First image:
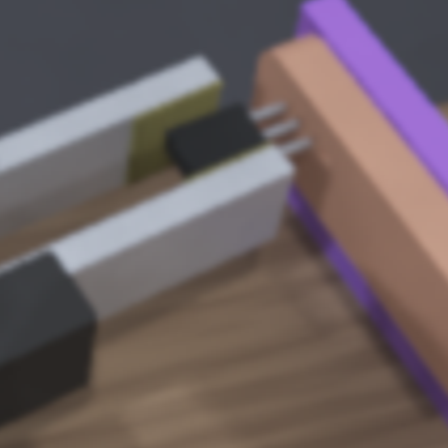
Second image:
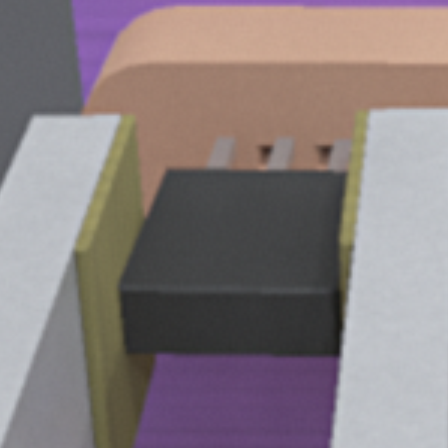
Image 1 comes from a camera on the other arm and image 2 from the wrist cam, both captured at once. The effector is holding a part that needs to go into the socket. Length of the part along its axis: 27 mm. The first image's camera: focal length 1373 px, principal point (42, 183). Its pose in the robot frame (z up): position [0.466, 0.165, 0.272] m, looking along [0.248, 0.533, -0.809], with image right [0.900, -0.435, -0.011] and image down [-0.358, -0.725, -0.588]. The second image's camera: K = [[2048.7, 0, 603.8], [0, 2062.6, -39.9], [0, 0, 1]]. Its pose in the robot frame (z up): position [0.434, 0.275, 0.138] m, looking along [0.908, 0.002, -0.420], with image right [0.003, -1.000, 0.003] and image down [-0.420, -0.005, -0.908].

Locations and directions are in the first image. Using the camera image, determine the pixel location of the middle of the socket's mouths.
(311, 139)
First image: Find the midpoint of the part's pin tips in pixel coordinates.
(297, 123)
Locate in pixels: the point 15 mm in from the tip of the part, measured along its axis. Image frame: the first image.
(234, 148)
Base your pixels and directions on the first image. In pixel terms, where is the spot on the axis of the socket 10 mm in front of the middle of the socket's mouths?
(270, 156)
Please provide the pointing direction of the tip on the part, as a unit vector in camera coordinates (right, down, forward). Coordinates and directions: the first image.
[0.91, -0.34, 0.25]
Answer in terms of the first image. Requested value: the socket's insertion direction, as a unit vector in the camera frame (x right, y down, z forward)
[0.90, -0.36, 0.25]
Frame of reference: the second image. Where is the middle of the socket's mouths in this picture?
(328, 158)
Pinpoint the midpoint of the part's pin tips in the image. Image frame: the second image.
(286, 145)
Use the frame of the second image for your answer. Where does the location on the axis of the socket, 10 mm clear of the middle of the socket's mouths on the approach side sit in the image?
(313, 220)
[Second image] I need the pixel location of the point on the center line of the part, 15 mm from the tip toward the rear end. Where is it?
(256, 238)
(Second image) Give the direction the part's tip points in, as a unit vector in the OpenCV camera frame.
[0.02, -0.41, 0.91]
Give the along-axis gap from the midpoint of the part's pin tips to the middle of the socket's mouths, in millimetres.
1.8
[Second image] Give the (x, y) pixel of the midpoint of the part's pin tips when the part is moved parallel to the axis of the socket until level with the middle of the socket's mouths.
(289, 135)
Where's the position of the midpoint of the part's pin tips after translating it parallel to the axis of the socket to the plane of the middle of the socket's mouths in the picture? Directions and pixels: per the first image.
(304, 120)
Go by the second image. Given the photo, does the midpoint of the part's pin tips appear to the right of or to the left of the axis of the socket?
left
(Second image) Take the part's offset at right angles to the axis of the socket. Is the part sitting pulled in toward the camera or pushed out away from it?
Pulled in toward the camera, 1.3 mm.
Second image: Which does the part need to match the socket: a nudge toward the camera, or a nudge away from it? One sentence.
It needs a nudge away from the camera.
